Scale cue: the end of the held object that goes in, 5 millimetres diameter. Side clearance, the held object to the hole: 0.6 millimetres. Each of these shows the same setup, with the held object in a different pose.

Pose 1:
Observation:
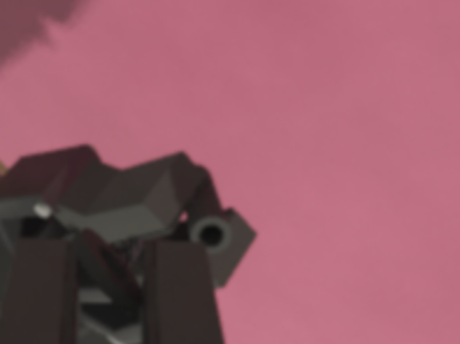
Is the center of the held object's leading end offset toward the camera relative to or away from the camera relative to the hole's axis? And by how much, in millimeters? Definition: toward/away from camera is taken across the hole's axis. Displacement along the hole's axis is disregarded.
toward, 5.3 mm
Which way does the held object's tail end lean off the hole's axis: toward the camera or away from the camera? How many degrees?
toward, 19°
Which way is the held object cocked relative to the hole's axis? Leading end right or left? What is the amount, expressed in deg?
right, 5°
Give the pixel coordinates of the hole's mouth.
[211, 235]
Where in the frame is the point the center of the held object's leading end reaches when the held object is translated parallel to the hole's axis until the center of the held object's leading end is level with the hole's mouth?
[132, 229]

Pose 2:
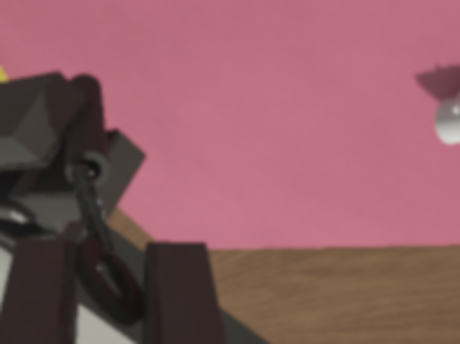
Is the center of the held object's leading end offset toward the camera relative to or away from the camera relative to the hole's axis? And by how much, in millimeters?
toward, 1.3 mm
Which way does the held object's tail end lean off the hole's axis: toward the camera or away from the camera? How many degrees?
away, 3°
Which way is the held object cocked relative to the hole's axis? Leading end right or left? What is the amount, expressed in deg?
left, 8°
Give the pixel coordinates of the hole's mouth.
[88, 170]
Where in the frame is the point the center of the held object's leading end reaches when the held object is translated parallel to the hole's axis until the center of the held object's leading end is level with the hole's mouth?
[80, 166]

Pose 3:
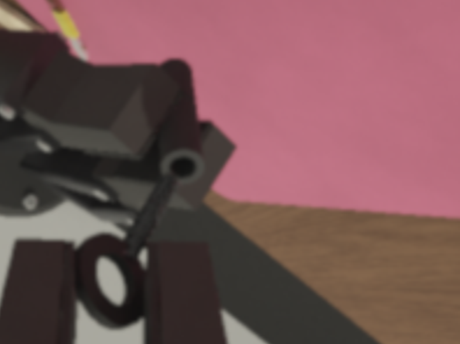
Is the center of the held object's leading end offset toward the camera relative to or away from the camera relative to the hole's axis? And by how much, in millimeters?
toward, 1.0 mm
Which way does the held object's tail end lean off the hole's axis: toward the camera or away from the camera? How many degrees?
toward, 8°
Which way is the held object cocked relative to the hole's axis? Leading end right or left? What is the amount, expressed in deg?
right, 20°
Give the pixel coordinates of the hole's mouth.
[182, 167]
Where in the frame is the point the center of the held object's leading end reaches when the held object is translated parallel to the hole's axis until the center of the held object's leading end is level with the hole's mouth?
[168, 165]

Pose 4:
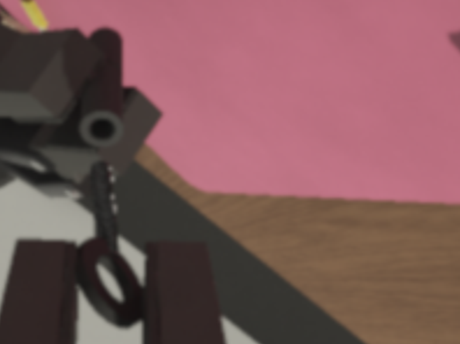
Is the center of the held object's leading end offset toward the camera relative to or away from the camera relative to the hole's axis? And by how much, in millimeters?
away, 2.8 mm
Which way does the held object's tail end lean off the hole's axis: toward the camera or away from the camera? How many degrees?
toward, 1°
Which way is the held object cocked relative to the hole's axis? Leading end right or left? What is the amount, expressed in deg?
left, 4°
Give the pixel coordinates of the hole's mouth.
[101, 129]
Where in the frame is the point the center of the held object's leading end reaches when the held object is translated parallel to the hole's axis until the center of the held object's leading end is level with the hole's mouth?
[101, 138]

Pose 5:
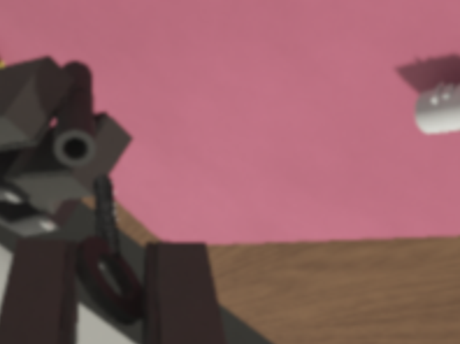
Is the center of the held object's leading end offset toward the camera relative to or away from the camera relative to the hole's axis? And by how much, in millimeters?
away, 0.6 mm
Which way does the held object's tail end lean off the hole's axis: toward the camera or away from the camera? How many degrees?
toward, 2°
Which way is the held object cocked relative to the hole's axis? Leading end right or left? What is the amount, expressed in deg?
left, 1°
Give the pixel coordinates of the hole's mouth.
[75, 148]
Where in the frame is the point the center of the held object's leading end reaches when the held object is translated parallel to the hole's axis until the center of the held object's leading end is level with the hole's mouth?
[101, 150]
